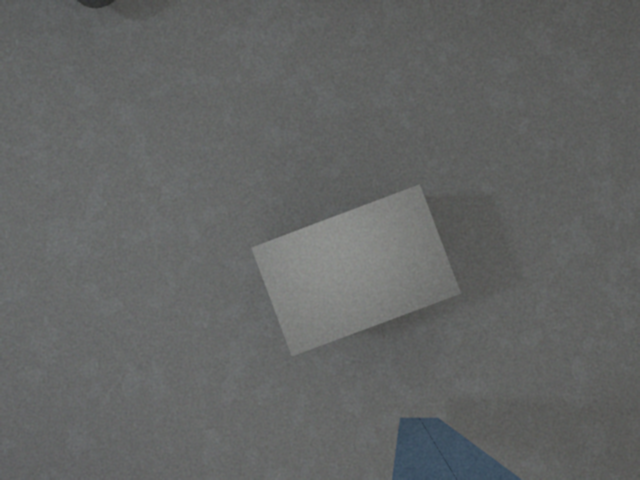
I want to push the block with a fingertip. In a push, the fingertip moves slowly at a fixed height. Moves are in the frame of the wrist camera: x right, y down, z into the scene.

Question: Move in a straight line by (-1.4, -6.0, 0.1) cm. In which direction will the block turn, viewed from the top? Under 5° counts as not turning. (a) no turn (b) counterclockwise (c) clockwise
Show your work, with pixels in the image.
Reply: The push goes from (417, 436) to (373, 243).
In the image, it goes mostly up.
The center of mass is at (352, 267).
The push's line passes right of the center of mass.
Pushing up, right of the center of mass, turns it counterclockwise.
Answer: b

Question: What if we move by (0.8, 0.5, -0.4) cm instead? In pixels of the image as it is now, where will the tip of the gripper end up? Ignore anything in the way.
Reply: (447, 457)
